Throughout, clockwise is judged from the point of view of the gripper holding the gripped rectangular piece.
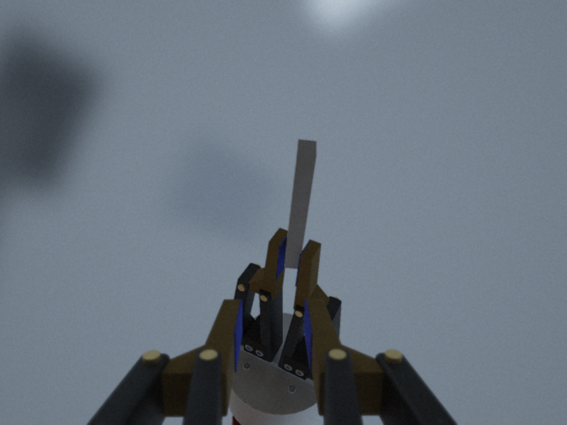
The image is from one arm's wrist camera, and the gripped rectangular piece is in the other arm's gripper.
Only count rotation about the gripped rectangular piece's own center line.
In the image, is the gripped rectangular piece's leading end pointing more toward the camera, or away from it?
Toward
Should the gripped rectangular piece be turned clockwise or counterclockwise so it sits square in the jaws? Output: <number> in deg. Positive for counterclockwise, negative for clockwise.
22
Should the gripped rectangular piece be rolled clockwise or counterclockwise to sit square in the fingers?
Counterclockwise
